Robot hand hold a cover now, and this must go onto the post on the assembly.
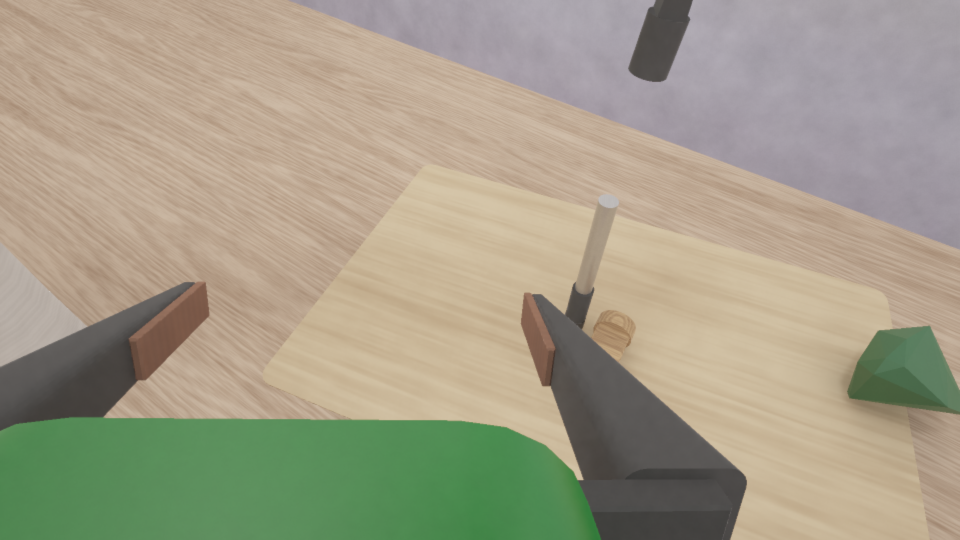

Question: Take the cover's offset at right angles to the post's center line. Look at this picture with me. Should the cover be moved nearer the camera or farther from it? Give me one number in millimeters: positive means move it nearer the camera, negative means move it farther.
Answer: -1 mm

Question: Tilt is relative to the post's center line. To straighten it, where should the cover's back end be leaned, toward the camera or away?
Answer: It should be leaned toward the camera.

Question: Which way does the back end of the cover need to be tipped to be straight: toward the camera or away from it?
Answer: The back end needs to be tipped toward the camera.

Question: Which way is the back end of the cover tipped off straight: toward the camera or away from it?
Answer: The back end is tipped away from the camera.

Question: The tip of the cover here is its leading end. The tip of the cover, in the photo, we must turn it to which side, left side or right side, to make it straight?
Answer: right

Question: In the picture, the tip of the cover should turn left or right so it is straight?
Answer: right
